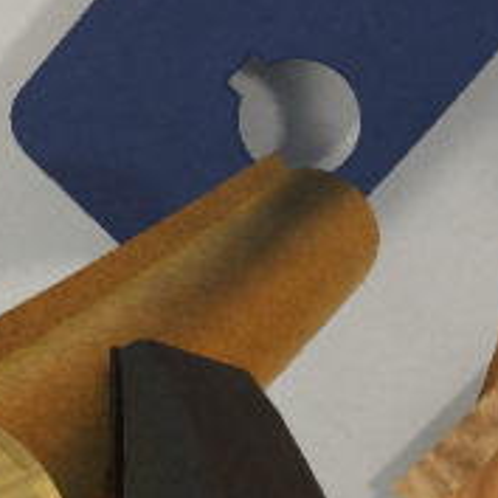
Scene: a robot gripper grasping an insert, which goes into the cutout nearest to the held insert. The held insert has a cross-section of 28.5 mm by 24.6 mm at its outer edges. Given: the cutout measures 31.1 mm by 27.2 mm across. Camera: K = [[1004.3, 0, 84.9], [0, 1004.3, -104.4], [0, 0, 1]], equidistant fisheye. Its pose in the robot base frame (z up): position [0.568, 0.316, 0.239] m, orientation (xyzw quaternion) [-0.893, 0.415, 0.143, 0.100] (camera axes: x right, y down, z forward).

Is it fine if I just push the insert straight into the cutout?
No. Swing the insert's rear end 14° right and 5° up in the image, pivoting on its leading end. Roll it 13° counterclockwise, as seen from its rear end. Move the insert 9.4 mm left and 12.6 mm up in the image. Then guide it straight in.
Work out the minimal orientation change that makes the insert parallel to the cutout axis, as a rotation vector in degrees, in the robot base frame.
[7, 12, 0]
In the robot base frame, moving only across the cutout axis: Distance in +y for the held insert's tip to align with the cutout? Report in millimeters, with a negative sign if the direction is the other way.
15.3
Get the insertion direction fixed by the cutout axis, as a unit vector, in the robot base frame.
[0.00, 0.00, -1.00]
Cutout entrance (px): (297, 121)
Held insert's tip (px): (314, 232)
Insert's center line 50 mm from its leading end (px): (180, 348)
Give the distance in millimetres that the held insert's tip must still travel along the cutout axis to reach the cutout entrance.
Hard to tell from nearly end-on: about 32 to 55 mm. A look from the side would settle it.
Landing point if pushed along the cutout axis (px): (339, 179)
